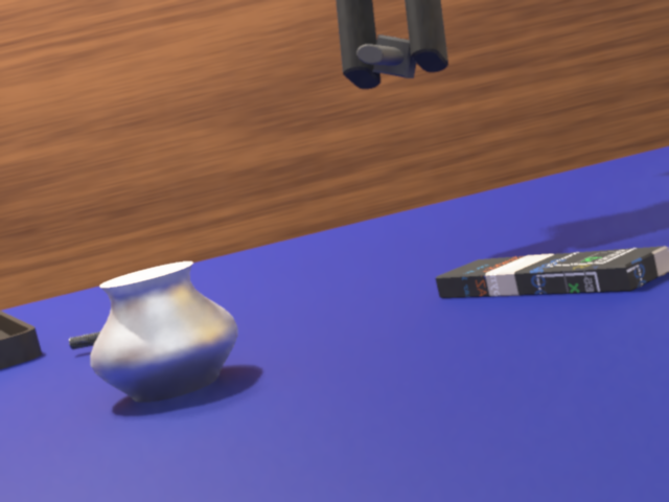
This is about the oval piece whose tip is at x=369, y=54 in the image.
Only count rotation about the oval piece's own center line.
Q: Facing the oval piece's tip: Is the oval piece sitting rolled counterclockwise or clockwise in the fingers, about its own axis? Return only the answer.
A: clockwise

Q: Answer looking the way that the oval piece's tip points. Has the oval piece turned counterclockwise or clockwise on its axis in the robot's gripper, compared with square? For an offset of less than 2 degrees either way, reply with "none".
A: counterclockwise

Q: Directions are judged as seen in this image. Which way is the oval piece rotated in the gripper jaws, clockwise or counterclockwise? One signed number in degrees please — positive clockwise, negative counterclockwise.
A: 24
